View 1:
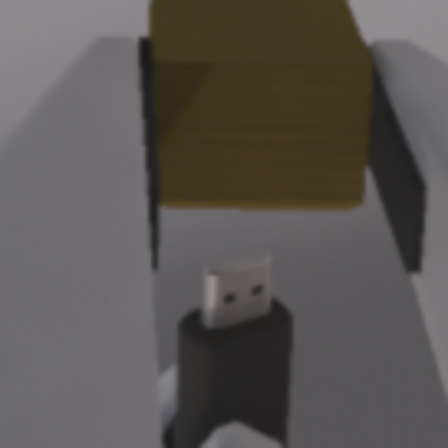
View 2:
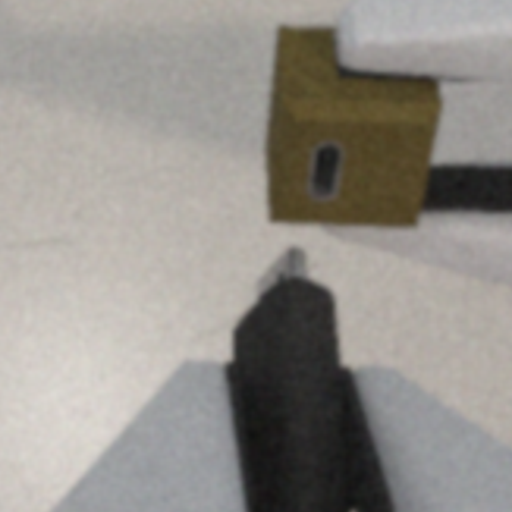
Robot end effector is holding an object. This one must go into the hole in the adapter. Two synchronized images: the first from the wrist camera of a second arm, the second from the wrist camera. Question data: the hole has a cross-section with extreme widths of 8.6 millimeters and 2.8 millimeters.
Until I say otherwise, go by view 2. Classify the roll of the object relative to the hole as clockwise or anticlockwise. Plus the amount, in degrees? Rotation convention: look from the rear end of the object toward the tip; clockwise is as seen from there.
clockwise, 28.1°

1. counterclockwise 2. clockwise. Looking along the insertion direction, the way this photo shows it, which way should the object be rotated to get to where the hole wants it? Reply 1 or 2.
1

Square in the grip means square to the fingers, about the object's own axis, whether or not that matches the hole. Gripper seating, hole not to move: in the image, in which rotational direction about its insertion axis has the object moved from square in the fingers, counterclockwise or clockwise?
Clockwise

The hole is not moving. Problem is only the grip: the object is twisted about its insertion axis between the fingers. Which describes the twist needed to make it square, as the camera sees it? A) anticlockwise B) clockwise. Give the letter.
A

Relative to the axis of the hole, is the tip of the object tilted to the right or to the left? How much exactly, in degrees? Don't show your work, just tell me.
0.0°
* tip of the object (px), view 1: (238, 261)
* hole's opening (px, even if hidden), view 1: (241, 156)
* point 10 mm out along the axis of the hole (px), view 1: (237, 242)
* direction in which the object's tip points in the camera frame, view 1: [0.00, -0.96, -0.29]
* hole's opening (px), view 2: (325, 171)
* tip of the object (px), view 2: (280, 268)
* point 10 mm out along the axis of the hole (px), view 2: (330, 229)
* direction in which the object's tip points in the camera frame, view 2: [0.05, -0.69, 0.72]
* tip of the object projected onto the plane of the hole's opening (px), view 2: (274, 174)
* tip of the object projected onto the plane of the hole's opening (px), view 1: (243, 130)
